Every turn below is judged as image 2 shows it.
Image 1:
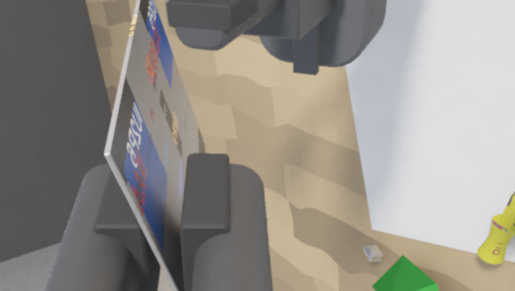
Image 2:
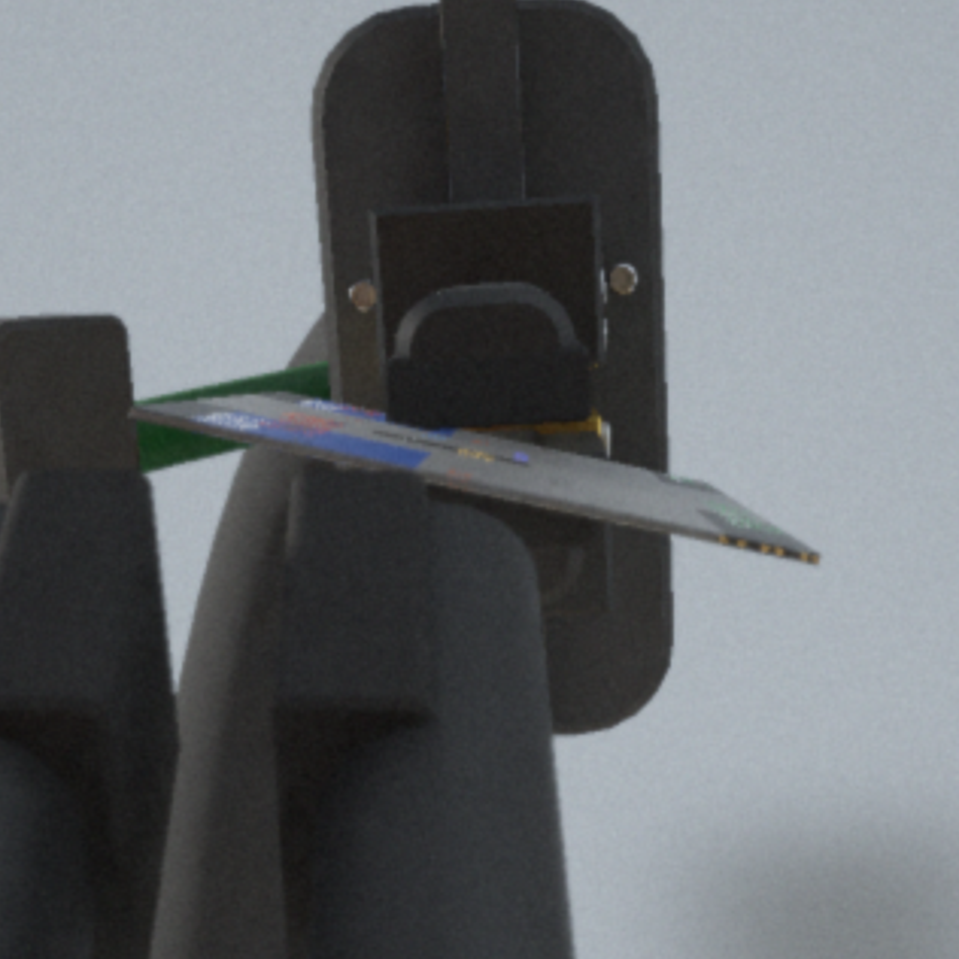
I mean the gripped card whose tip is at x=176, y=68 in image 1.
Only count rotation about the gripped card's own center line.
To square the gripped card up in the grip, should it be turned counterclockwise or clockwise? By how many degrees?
15° counterclockwise
